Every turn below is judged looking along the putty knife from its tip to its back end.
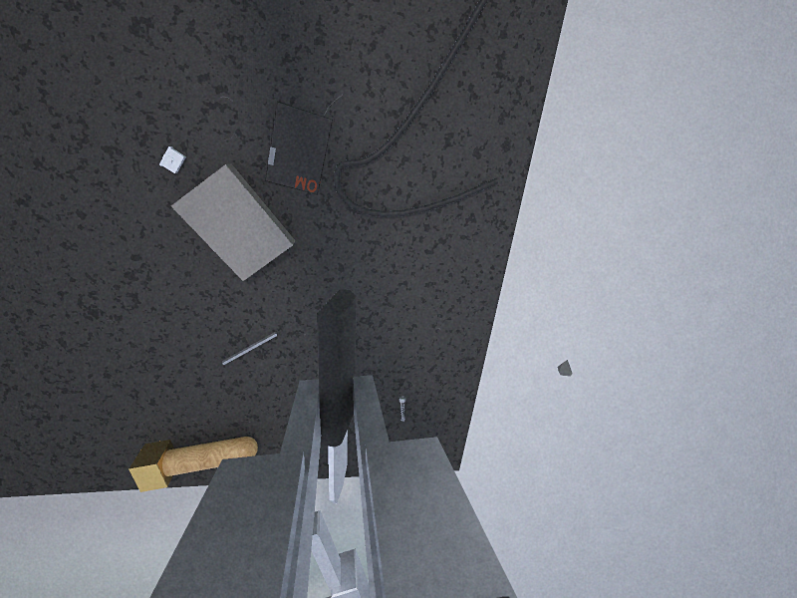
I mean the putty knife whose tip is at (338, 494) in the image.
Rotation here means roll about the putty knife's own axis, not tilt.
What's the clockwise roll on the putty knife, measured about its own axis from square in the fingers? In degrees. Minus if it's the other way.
-18
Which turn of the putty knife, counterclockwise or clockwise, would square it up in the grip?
clockwise
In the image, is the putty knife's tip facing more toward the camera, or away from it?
away
